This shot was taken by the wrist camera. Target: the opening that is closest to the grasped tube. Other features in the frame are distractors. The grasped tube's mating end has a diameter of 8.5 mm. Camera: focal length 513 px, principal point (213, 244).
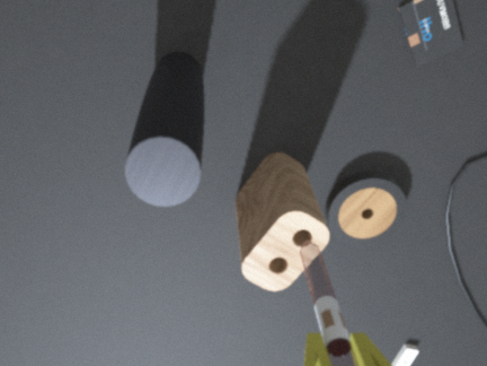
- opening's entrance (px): (302, 238)
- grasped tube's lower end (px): (306, 242)
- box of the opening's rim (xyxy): [293, 229, 312, 246]
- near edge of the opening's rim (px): (300, 230)
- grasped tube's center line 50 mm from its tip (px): (328, 312)
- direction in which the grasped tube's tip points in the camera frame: [0.00, -0.51, 0.86]
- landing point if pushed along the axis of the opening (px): (302, 228)
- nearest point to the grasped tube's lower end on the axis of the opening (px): (306, 251)
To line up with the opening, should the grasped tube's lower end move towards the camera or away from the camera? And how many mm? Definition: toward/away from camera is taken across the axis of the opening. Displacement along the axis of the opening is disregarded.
away, 5 mm
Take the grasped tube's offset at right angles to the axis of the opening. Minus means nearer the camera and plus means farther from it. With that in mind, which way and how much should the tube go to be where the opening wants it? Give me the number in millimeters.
+5 mm
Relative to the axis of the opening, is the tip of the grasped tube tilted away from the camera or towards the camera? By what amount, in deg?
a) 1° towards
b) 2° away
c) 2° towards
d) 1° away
b
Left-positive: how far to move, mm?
1 mm
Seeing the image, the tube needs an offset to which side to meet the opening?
The left
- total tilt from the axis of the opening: 2°
